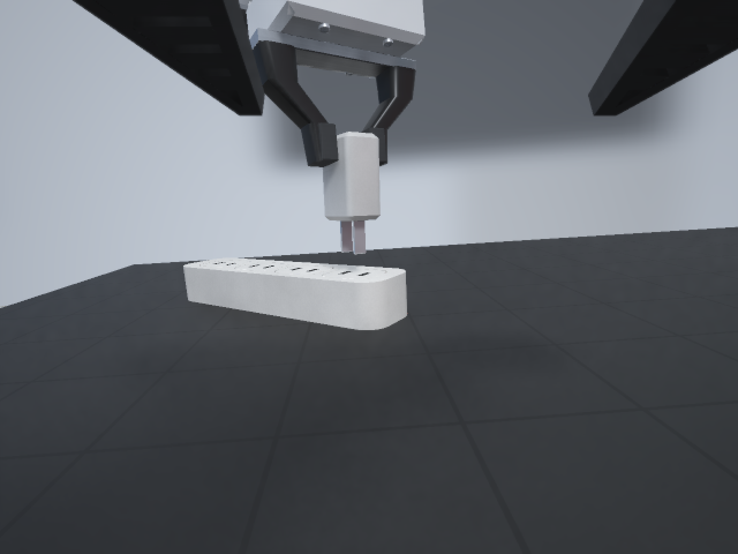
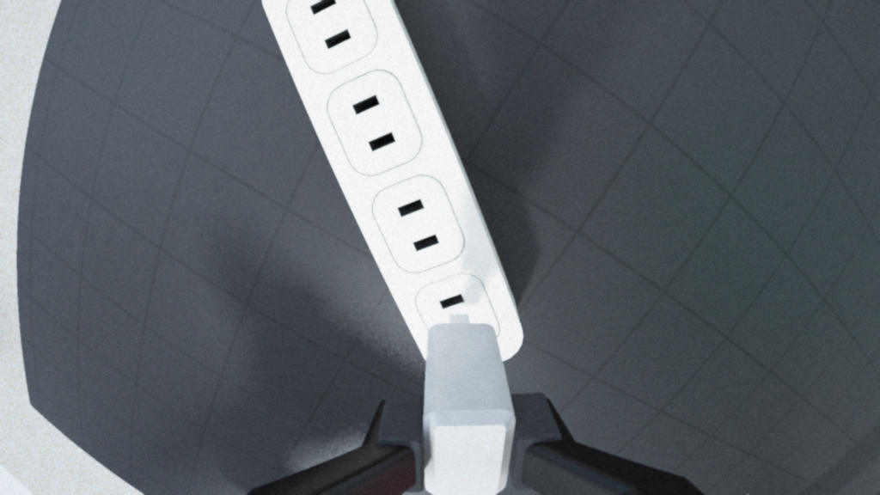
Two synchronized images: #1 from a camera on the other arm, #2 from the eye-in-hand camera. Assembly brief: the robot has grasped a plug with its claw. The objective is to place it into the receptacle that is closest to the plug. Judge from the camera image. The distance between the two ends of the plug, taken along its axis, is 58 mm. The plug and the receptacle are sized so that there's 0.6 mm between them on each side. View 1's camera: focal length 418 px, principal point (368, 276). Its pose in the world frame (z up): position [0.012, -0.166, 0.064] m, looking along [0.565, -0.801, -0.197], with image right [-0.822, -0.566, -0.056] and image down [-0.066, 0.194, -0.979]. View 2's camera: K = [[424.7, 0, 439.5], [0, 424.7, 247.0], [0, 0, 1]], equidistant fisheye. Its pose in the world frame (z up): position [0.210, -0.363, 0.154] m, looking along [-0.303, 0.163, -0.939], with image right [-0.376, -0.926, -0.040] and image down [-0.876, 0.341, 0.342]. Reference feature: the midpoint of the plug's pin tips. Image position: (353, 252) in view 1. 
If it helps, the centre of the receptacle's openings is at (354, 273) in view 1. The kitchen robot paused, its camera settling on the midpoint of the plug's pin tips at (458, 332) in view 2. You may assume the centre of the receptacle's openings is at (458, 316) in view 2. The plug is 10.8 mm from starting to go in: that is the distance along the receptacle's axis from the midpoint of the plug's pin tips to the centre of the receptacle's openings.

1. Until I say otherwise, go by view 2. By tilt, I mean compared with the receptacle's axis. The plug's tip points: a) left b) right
a
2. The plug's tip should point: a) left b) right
b
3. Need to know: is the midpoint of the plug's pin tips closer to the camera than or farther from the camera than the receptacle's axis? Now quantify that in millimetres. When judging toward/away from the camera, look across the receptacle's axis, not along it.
0.0 mm
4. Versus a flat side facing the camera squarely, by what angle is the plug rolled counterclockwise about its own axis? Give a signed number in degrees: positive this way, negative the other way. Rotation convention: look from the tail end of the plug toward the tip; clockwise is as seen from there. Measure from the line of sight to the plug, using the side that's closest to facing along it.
-5
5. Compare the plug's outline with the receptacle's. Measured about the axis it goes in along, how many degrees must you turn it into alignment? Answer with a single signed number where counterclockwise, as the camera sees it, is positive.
+22 degrees
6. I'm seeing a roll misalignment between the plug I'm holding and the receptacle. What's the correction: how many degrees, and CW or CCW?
22° CCW
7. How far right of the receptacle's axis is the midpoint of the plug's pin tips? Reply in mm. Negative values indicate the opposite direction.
0.0
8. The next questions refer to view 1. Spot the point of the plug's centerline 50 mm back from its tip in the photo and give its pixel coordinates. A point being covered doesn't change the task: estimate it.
(349, 152)
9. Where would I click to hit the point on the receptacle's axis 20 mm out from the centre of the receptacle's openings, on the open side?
(352, 235)
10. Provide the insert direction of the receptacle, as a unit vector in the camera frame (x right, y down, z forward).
[0.06, 0.98, 0.20]
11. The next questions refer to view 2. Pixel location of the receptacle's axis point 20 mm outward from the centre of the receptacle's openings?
(458, 347)
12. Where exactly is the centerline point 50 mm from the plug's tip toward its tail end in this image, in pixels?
(466, 440)
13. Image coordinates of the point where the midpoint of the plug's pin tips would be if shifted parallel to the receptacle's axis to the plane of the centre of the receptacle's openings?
(458, 316)
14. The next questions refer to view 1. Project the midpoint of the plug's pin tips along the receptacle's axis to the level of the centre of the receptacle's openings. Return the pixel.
(354, 273)
